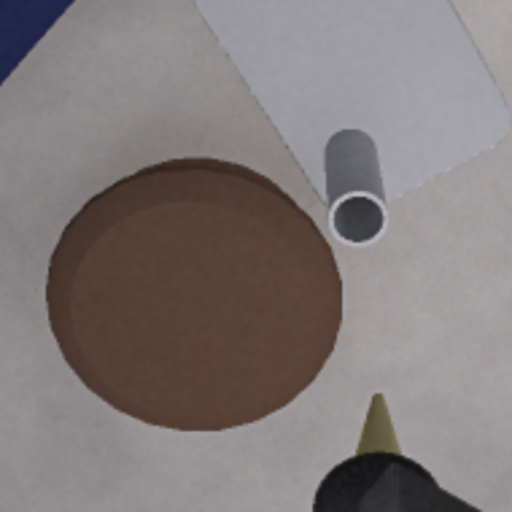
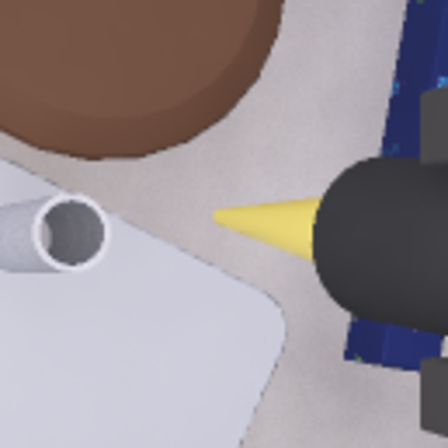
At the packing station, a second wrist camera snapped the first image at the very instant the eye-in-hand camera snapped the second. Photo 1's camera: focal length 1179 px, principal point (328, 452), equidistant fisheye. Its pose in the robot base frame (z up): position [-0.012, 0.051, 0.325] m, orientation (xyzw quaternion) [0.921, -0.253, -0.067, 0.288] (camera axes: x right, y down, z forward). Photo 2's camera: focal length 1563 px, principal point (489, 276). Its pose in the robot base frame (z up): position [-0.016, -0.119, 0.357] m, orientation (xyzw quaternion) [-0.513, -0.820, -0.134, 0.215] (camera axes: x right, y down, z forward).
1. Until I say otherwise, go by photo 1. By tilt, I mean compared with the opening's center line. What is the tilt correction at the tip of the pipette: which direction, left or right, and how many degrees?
Left, 2°
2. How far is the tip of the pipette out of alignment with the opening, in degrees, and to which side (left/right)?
2 degrees, right
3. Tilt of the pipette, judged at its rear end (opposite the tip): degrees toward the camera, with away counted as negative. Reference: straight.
9°
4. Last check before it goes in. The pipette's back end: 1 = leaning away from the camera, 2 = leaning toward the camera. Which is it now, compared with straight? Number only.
2
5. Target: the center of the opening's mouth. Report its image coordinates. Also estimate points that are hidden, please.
(358, 219)
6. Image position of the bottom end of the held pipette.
(378, 398)
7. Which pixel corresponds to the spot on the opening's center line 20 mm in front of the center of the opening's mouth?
(362, 253)
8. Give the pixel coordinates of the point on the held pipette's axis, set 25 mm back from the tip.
(378, 458)
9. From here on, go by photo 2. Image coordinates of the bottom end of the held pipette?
(220, 216)
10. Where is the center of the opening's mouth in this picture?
(72, 232)
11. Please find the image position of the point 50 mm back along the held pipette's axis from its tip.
(414, 242)
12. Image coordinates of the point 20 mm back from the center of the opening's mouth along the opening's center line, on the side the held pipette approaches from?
(101, 230)
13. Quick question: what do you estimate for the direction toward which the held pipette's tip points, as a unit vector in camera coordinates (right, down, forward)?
[-0.60, -0.09, 0.80]
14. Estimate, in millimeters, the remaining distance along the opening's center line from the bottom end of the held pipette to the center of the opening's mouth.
83.2 mm
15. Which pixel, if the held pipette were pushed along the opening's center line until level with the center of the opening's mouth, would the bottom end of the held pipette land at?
(71, 231)
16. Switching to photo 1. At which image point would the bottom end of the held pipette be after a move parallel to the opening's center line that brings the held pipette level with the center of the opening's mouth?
(358, 220)
